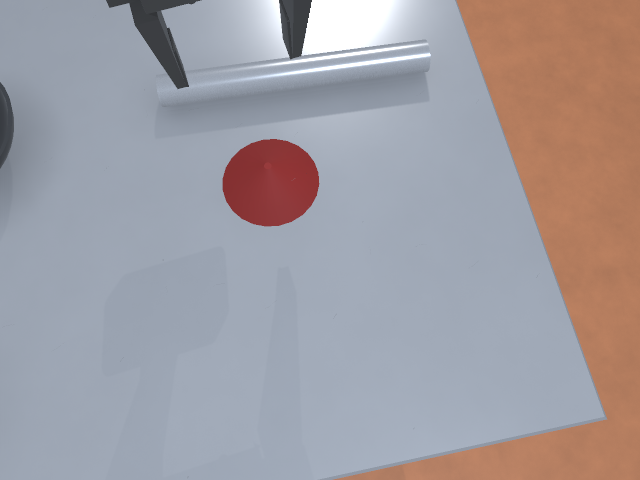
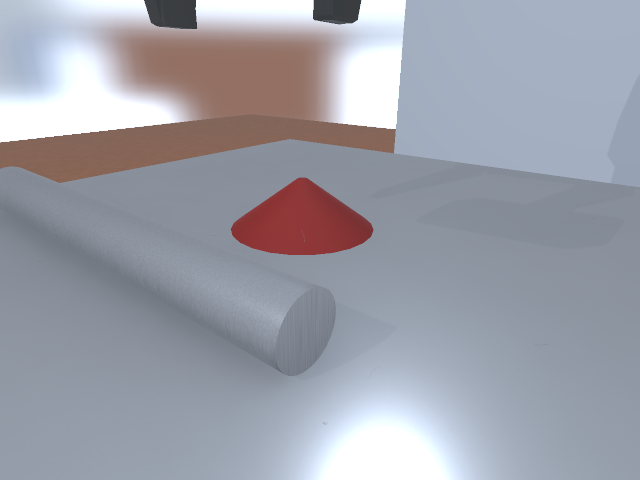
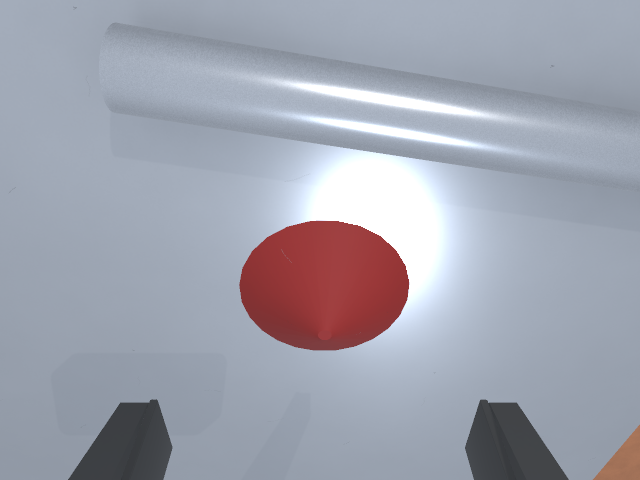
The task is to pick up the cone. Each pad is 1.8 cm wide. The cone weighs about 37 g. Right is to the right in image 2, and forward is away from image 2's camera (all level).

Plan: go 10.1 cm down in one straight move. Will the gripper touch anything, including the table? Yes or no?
Yes
